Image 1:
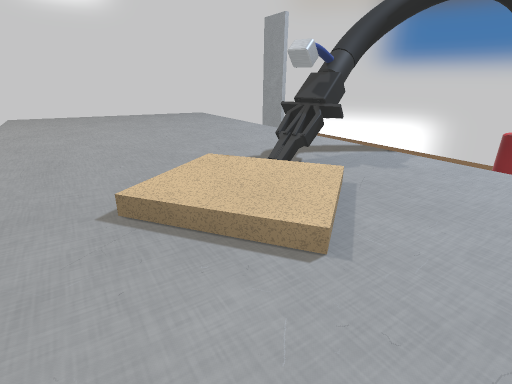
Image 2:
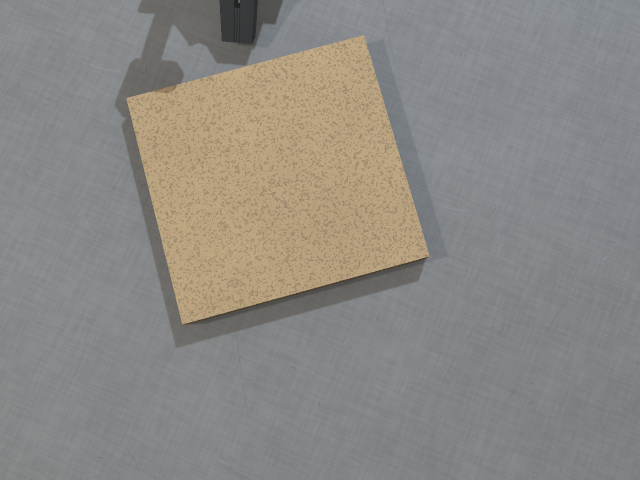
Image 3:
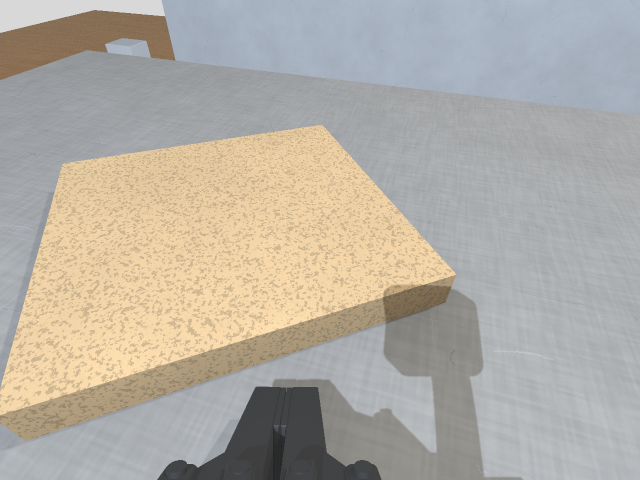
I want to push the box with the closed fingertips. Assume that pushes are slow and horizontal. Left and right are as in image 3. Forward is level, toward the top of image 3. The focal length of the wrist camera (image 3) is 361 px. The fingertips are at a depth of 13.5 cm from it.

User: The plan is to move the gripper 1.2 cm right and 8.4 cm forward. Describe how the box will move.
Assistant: It slides, and turns counterclockwise by about 20° (seen from above).

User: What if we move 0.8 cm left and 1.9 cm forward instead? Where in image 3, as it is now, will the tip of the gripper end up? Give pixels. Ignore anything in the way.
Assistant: (271, 365)
